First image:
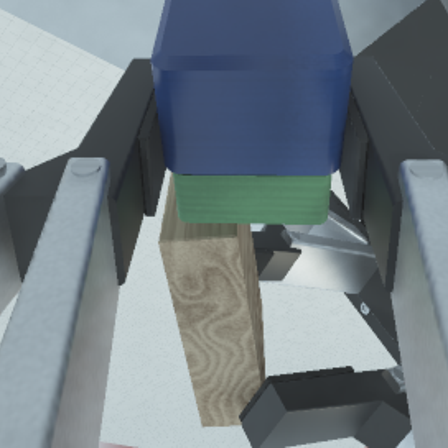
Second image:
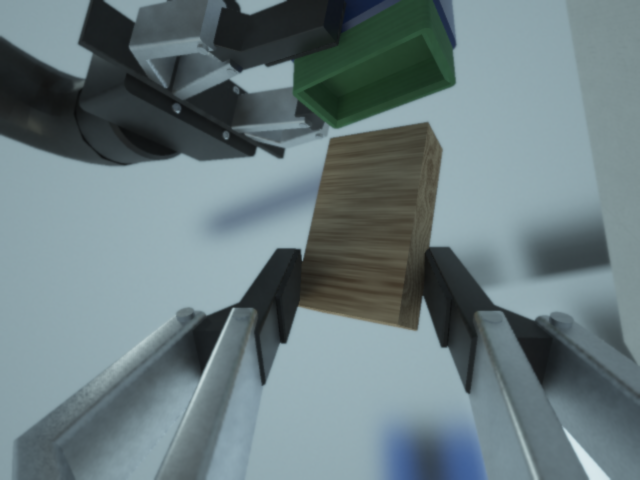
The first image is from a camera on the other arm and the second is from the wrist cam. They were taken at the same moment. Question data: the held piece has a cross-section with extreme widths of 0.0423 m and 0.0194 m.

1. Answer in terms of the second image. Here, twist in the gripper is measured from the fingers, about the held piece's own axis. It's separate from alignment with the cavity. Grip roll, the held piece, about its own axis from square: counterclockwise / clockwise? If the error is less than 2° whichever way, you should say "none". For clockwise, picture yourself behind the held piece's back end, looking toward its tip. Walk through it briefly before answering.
Across its tip, its midline runs from (342, 148) to (435, 135)
Square in the fingers, that would run from (335, 136) to (436, 148)
So it's rolled about 27° counterclockwise
Answer: counterclockwise

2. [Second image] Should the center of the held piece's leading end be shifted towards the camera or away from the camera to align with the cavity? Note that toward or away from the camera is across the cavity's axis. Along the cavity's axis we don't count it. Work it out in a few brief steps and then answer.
The second image: tip at (384, 142), cavity at (372, 89)
The first image: tip at (202, 183), cavity at (251, 135)
Let g be the gap along the axis, d the offset away from the second image's camera, and s the offset to the right in the second image
s ≈ 4.2 mm
In the second image it looks 20.8 mm out along the axis: 0.8 g + 0.6 d - 0.01 s = 20.8
In the first image it looks -13.5 mm across the axis (right is positive): -0.91 d - 0.42 s = -13.5
Solving: g = 16.4 mm, d = 12.9 mm
Answer: towards

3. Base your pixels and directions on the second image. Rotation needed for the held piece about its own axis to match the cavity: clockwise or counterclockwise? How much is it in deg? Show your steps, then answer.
Across its tip, its midline runs from (342, 148) to (435, 135)
Matched to the cavity, that would run from (342, 149) to (434, 134)
So it's rolled about 1° clockwise
Answer: 1° counterclockwise

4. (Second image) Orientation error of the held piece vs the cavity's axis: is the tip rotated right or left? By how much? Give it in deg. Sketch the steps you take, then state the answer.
Tip at (384, 142)
50 mm back along its center line: (363, 259)
If it were straight, that would be at (389, 261)
The difference has a component of 25.8 px left
At about 2.66 px/mm, that's 25.8 / 2.66 = 9.7 mm
Its back end leans asin(9.7 / 50) = 11° that way, so its tip points right
Answer: 11° right
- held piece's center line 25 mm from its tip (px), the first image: (215, 252)
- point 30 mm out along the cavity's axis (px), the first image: (251, 212)
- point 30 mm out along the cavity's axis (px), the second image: (374, 159)
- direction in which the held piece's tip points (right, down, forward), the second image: [0.20, -0.95, 0.22]
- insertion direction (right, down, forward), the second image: [0.01, -0.97, 0.24]
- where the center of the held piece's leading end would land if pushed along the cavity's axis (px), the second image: (383, 107)
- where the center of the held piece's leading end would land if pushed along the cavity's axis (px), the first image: (198, 140)

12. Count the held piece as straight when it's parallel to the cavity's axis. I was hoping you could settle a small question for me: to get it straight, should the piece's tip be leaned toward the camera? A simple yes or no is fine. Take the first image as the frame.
Yes

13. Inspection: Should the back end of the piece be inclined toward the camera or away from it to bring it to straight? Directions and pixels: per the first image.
The back end should be inclined 10° away from the camera.
